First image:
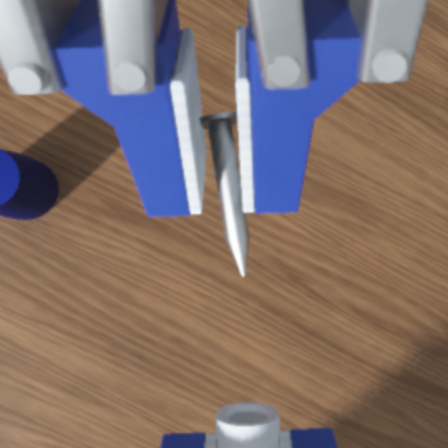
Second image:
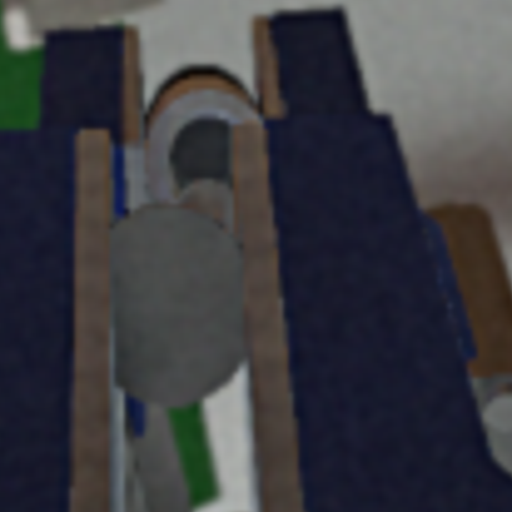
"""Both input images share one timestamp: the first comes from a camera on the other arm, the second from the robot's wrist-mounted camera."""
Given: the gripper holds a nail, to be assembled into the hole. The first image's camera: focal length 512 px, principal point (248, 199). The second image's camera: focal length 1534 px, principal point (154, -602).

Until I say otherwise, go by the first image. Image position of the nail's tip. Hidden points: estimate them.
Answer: (243, 275)
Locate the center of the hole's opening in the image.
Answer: (247, 413)
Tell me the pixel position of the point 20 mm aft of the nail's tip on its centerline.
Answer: (227, 175)
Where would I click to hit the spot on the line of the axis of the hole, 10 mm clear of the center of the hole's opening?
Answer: (245, 361)
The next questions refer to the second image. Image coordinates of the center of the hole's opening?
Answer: (208, 160)
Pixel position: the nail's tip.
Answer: (217, 194)
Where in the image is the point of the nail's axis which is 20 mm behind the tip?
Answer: (189, 256)
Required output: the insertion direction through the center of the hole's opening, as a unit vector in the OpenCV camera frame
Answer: [0.00, 0.30, 0.95]
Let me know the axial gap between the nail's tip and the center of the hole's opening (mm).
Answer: 26 mm
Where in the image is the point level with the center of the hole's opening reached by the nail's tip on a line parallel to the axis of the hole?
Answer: (207, 142)
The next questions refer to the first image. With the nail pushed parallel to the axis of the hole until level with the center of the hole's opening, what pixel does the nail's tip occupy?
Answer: (247, 410)
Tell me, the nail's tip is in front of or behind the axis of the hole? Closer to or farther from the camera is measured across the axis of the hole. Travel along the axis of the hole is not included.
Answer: Behind
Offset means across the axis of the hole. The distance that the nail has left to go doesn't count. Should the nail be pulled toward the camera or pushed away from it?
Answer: pulled
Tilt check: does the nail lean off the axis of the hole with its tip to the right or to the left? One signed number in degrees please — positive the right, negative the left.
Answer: 7
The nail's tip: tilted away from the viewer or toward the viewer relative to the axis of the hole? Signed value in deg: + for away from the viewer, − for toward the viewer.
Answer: 0
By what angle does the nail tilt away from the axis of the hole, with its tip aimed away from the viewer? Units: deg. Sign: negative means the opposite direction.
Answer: 0
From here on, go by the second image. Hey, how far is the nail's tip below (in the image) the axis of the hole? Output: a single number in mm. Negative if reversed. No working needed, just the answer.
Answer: -2
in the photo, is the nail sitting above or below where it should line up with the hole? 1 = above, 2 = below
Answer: 1
